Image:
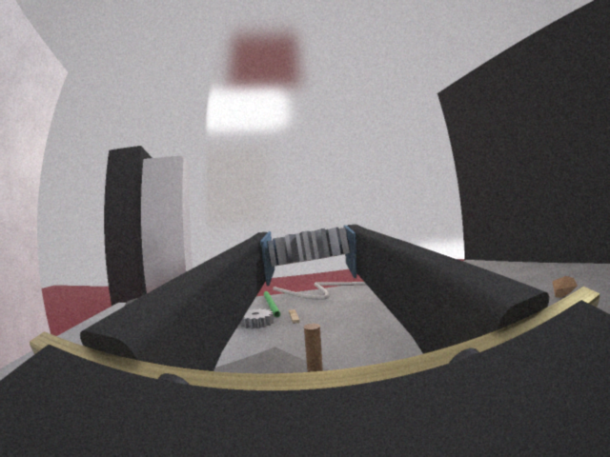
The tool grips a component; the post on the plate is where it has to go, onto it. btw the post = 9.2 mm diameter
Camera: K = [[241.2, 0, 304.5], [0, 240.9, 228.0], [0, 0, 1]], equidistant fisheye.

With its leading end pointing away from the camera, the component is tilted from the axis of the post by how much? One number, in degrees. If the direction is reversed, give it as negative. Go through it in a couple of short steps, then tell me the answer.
If it were straight, the component would be seen about 85° from end-on
It's seen about 91° from end-on
Its upper end leans 91 - 85 = 6° farther from the camera, so its leading end points closer to the camera
Final answer: -6
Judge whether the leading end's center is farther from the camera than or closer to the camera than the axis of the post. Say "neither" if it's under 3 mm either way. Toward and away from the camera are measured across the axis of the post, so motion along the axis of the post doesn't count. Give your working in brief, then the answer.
Leading end at (311, 260), post at (311, 326)
Gap along the axis ≈ 37.8 mm
Pushed straight on, it lands at (315, 330)
Its miss has a component of 4.4 px closer to the camera
Scale that way ≈ 0.67 px/mm
Offset = 4.4 / 0.67 = 6.6 mm
Final answer: closer
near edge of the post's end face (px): (312, 329)
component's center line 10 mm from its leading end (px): (307, 240)
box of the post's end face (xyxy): [303, 323, 320, 329]
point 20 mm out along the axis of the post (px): (309, 291)
